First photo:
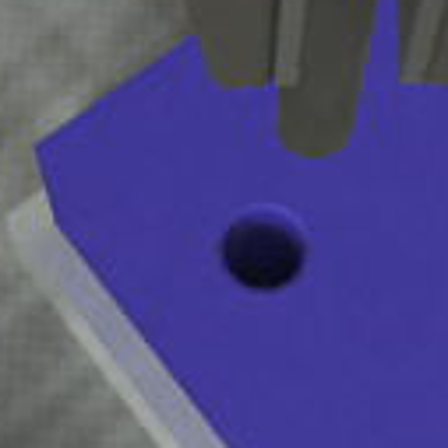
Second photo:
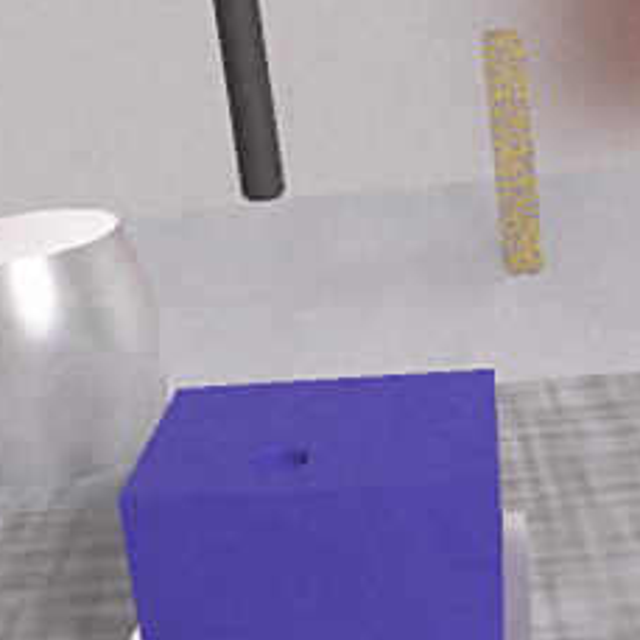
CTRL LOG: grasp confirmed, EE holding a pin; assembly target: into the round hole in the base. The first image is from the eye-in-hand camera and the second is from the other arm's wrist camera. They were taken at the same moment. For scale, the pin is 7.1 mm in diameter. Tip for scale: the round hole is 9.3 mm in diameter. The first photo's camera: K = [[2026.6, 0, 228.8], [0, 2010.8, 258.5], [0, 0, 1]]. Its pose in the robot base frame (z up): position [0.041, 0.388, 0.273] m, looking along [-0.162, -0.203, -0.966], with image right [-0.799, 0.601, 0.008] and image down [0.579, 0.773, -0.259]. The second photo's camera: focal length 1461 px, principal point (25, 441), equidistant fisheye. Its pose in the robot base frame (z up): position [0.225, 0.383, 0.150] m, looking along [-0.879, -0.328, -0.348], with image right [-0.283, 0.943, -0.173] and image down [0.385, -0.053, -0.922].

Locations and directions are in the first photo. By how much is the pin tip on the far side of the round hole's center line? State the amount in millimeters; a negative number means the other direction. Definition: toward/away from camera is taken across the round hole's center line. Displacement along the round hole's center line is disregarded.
-0.1
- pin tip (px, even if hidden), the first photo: (312, 125)
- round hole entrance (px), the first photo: (263, 247)
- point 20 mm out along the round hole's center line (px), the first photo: (268, 196)
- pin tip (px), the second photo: (264, 197)
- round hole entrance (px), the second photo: (279, 458)
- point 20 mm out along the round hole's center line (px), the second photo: (266, 345)
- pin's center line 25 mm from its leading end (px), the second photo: (242, 43)
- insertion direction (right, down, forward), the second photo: [0.17, 0.92, 0.35]
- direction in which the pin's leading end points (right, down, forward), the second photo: [0.17, 0.92, 0.35]
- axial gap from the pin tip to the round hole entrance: 44.0 mm
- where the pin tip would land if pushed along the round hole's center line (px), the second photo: (295, 451)
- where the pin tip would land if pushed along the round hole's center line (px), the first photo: (293, 252)
